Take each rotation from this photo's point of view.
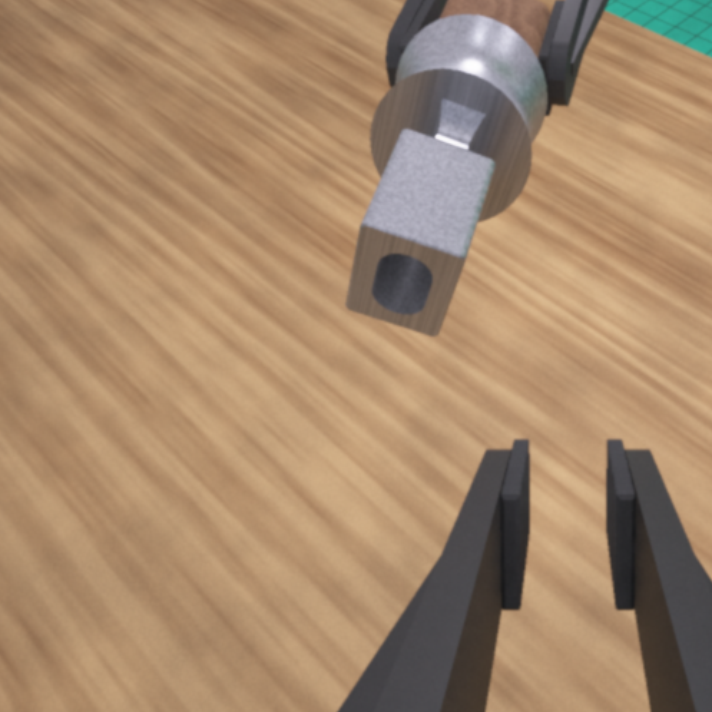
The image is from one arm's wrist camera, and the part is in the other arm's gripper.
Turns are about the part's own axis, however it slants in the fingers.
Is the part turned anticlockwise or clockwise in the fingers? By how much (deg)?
20° clockwise
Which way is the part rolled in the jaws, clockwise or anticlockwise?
Clockwise
